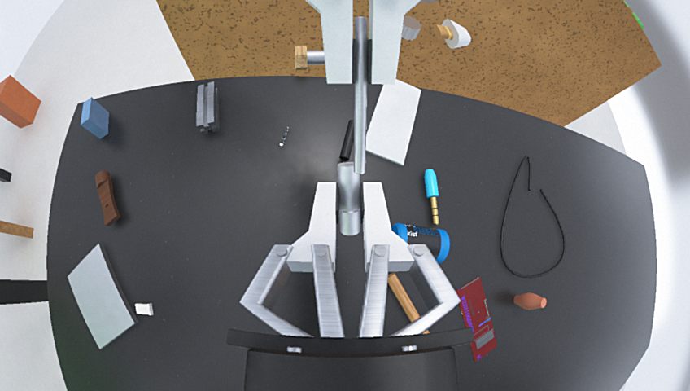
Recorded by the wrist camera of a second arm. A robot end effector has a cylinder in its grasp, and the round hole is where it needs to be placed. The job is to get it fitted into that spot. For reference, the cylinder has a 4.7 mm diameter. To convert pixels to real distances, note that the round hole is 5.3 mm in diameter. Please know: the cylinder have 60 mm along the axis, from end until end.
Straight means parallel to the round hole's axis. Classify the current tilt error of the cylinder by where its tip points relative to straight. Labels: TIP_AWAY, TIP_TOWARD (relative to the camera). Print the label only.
TIP_AWAY

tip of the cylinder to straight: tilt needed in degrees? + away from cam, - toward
-6°

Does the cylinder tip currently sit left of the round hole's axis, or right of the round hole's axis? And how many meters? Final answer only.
Right, 0.0046 m

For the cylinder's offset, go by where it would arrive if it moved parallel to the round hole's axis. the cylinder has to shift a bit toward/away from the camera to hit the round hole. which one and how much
away, 17.3 mm

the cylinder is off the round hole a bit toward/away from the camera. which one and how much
toward, 17.3 mm

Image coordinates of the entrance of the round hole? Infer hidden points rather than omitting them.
(348, 164)

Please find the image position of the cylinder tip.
(359, 172)

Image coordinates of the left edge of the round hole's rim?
(343, 164)

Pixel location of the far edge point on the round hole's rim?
(348, 163)

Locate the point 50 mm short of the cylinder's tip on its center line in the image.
(360, 43)

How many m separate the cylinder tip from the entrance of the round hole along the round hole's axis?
0.0004 m

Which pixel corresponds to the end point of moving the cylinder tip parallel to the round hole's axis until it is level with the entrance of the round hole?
(359, 173)

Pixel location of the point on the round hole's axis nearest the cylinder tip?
(348, 163)
